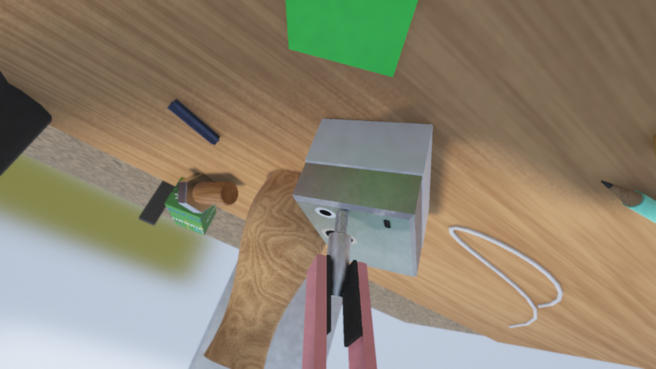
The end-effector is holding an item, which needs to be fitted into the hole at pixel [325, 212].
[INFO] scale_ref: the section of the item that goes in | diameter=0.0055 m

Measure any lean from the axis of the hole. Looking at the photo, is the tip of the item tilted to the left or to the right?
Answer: To the left.
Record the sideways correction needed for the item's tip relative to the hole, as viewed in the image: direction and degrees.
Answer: Right, 11°
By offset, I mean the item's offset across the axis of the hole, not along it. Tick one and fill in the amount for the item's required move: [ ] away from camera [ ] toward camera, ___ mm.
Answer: Away from camera, 9 mm
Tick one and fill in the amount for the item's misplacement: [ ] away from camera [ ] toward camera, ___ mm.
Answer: Toward camera, 9 mm
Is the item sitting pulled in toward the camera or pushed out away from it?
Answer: Pulled in toward the camera, 9 mm.
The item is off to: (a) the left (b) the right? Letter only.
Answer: b
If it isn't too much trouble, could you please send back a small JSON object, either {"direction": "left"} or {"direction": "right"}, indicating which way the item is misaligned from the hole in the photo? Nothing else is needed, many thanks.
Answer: {"direction": "right"}
